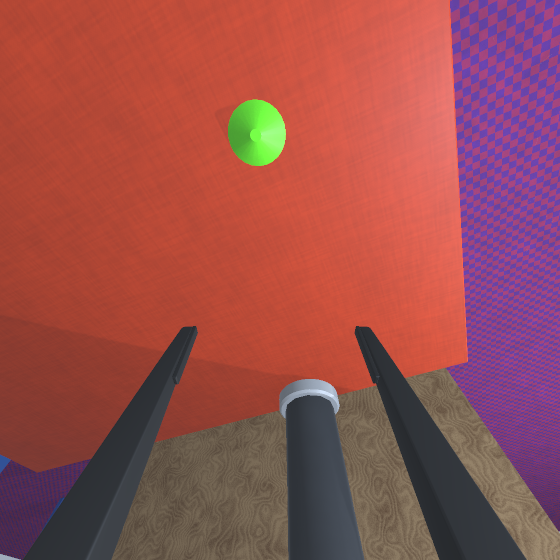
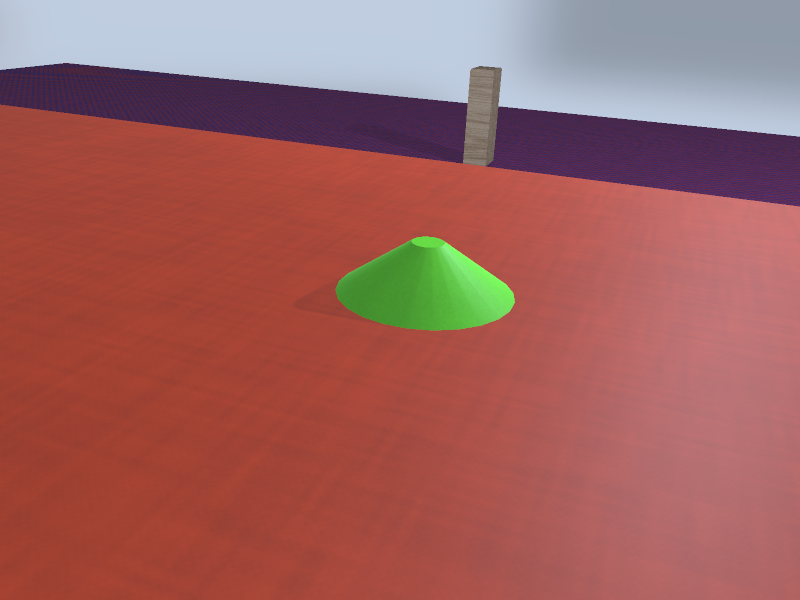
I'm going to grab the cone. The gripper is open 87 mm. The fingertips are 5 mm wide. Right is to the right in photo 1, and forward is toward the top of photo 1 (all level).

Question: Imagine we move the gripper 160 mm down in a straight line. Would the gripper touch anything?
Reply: Yes.
